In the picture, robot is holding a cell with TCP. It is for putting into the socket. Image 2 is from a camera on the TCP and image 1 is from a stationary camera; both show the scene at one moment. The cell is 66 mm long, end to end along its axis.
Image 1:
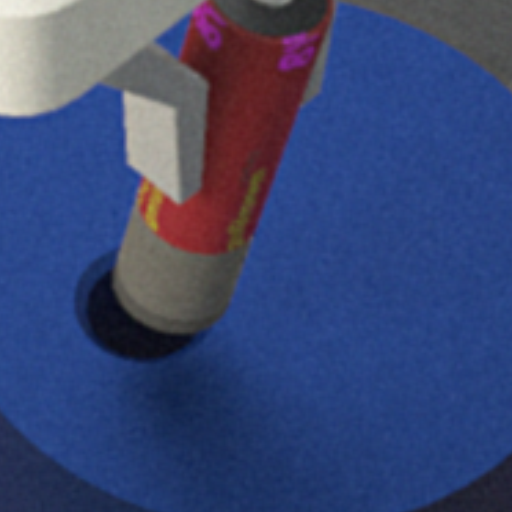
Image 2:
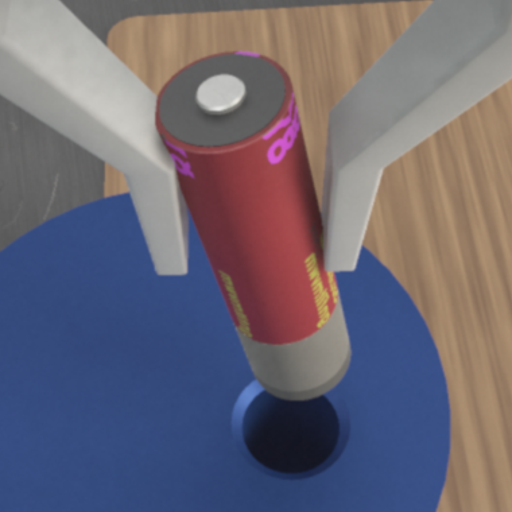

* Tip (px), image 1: x=171, y=287
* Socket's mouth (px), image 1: x=145, y=302
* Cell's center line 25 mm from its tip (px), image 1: x=206, y=181
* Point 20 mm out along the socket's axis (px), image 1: x=149, y=229
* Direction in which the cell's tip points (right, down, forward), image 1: [-0.14, 0.68, 0.72]
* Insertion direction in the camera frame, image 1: [0.03, 0.62, 0.78]
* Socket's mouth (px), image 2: x=290, y=422
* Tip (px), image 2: x=301, y=356
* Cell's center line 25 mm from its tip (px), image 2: x=276, y=277
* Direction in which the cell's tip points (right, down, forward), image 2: [0.18, 0.58, 0.79]
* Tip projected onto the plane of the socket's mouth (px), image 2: x=299, y=389
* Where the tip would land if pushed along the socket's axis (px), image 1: x=168, y=335

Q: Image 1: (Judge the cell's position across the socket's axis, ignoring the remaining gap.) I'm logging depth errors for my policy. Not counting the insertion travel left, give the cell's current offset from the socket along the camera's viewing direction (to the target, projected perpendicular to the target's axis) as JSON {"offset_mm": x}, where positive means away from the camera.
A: {"offset_mm": -6.0}

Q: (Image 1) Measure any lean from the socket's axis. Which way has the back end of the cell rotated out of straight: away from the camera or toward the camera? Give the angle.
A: Away from the camera, 6°

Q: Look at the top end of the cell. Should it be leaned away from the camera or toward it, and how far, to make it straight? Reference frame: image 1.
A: Toward the camera, 6 degrees

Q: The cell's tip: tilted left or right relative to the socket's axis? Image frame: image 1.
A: Left

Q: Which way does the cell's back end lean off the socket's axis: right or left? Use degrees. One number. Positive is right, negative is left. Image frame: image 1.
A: +10
